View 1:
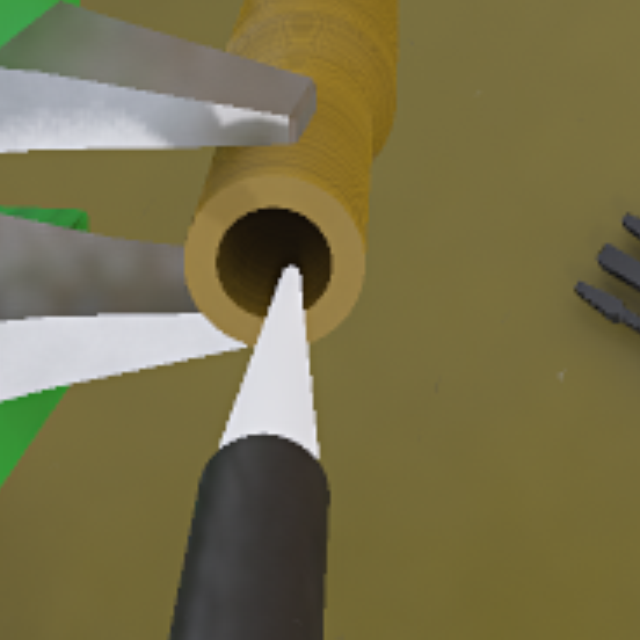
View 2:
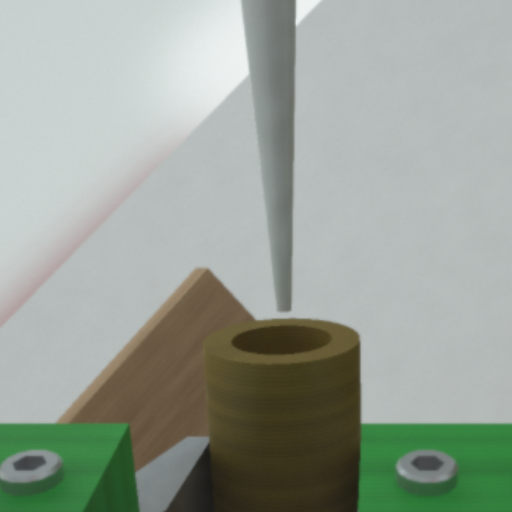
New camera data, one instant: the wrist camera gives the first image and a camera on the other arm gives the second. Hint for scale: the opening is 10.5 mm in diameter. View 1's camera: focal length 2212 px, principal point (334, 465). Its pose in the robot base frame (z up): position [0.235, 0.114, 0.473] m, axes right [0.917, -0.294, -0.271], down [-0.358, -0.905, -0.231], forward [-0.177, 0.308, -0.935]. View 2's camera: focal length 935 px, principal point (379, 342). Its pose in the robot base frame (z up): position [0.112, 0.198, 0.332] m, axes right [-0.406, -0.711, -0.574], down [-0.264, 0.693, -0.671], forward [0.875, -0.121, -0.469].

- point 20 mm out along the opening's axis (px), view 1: (260, 336)
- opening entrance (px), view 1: (274, 263)
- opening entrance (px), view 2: (281, 339)
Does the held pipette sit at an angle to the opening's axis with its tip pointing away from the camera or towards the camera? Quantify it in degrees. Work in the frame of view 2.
1° towards
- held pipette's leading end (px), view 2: (284, 310)
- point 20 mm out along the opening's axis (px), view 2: (273, 143)
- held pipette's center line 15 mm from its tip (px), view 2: (276, 165)
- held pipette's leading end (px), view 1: (291, 275)
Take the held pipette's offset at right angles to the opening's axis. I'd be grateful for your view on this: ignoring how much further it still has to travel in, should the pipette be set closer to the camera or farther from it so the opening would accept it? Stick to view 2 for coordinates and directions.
closer
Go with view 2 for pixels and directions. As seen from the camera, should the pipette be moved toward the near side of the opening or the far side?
near
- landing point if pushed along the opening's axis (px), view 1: (292, 266)
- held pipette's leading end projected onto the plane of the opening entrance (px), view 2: (285, 334)
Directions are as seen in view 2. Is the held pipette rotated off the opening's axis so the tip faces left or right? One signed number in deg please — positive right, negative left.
0
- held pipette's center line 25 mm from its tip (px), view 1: (279, 367)
